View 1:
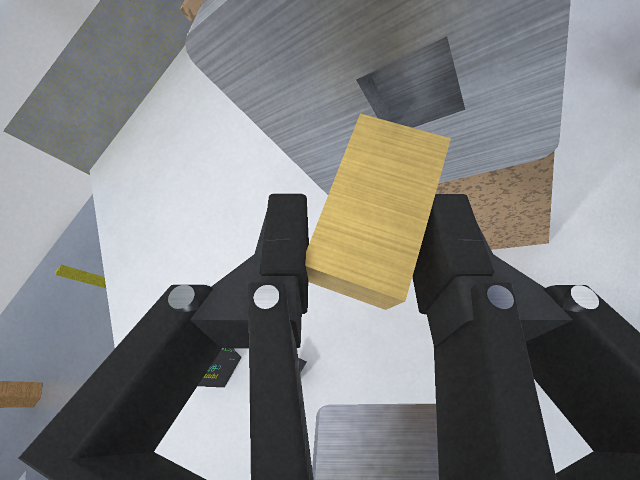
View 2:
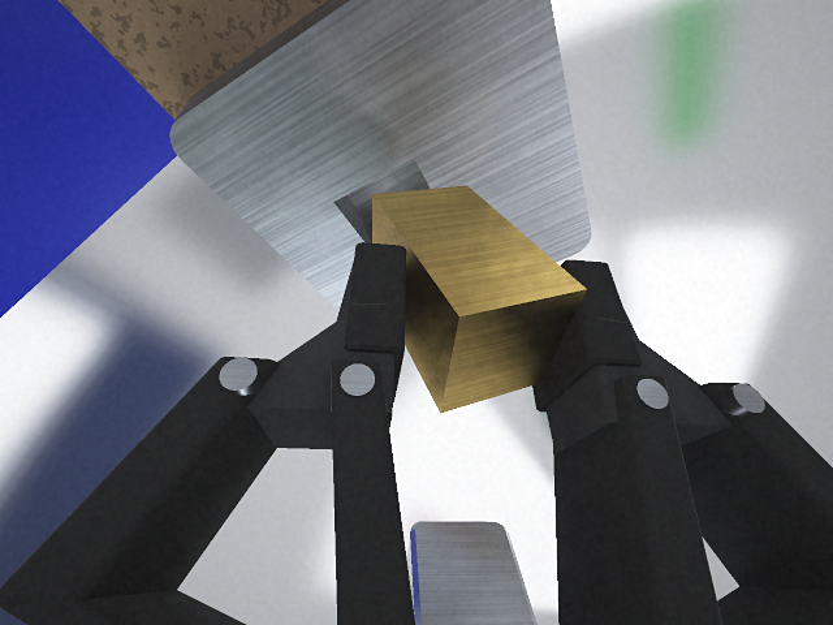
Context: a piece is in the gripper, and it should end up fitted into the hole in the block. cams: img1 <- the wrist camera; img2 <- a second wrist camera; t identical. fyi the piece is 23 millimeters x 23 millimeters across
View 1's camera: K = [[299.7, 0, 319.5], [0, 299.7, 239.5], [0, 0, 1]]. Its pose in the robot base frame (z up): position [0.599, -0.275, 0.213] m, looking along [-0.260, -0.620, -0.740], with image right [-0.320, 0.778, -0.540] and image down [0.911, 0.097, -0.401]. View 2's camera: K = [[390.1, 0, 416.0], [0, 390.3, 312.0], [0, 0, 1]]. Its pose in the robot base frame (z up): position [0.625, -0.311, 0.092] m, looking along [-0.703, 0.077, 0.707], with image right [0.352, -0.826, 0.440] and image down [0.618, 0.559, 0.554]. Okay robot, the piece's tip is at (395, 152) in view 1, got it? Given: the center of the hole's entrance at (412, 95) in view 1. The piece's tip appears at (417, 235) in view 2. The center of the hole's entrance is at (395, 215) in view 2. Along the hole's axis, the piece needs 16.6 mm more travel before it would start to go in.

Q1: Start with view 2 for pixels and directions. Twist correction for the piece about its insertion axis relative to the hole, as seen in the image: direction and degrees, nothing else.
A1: counterclockwise 33°
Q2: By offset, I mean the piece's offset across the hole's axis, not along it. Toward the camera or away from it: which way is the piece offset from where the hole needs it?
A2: Toward
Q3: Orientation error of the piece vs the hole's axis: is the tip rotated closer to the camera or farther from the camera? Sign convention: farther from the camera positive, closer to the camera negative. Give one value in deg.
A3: 4
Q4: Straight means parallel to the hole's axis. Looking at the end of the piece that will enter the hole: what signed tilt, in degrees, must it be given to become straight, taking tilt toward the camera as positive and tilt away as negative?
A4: 4°
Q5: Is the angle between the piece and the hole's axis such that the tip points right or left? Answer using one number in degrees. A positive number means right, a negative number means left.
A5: -15
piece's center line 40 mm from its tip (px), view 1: (350, 284)
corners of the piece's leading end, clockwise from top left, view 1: (360, 113), (450, 138), (422, 183), (353, 162)
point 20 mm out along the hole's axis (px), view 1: (413, 148)
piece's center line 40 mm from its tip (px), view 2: (505, 348)
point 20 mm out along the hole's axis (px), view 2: (402, 262)
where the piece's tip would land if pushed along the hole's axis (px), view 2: (410, 197)
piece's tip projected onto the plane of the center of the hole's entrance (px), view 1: (395, 110)
